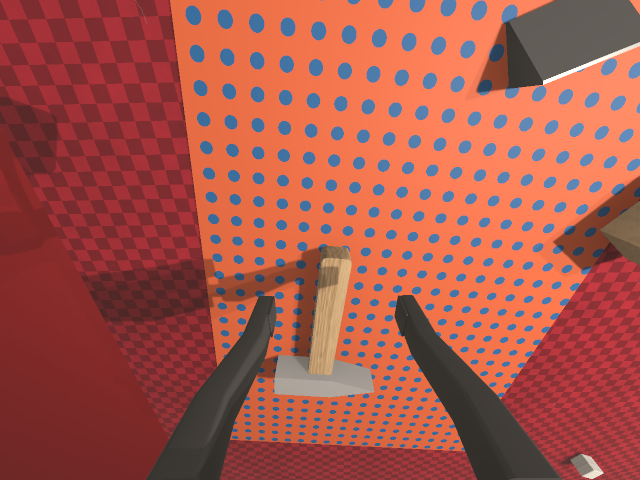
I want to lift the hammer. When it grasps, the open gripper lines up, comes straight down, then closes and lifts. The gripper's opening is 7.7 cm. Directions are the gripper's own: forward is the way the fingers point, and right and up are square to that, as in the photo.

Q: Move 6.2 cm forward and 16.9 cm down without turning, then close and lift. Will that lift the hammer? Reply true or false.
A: false

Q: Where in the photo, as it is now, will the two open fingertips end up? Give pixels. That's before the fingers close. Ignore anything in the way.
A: (296, 382) and (362, 381)

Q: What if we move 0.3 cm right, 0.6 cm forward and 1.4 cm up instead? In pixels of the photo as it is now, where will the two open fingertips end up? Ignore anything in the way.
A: (279, 283) and (400, 282)

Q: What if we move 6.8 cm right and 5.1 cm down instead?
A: (374, 359) and (480, 359)

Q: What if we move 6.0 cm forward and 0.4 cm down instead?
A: (286, 262) and (376, 261)

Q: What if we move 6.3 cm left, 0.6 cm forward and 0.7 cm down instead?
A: (185, 309) and (299, 308)
